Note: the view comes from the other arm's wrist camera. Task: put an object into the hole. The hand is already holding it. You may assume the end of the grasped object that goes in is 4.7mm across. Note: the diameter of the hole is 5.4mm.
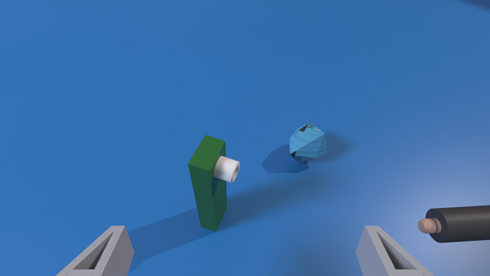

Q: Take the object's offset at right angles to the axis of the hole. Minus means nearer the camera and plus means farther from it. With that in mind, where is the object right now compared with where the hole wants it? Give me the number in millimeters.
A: -4.2 mm
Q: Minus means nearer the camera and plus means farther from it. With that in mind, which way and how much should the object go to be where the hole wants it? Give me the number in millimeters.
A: +4.2 mm
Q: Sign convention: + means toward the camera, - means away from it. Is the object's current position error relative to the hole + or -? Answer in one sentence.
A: The error is +.
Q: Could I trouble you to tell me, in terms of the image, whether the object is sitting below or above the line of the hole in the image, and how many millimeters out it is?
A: Above, 3.2 mm
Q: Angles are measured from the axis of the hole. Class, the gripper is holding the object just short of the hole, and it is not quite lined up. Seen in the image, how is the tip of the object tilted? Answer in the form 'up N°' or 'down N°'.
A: down 22°
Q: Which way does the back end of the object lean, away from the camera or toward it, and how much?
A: Away from the camera, 11 degrees.
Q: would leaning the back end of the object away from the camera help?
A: no
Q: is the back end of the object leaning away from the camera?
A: yes
